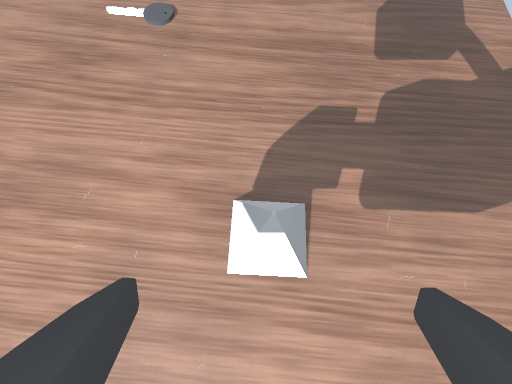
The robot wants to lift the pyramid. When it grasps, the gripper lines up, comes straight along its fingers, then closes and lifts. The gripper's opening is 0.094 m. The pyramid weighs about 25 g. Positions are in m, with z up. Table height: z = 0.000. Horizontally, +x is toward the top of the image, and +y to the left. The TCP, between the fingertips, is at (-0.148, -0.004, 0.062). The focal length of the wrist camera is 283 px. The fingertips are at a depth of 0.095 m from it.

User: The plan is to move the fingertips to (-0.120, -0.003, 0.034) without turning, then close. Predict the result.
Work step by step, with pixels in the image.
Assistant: Open fingertips: (167, 233) and (368, 240)
Their height above the table: 0.034 m
Way in: clear.
Between the pads: nothing. They close 0.003 m short of it.
Answer: The fingers miss it, and close on air.

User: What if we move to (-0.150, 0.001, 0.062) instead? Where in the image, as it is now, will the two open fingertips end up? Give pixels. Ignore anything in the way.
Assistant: (121, 299) and (404, 308)

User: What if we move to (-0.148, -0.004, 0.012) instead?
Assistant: (172, 301) and (362, 307)

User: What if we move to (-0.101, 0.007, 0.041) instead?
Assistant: (147, 189) and (346, 197)

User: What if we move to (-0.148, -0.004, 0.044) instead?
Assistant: (153, 296) and (392, 303)

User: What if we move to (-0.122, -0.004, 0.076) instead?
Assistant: (136, 204) and (421, 214)
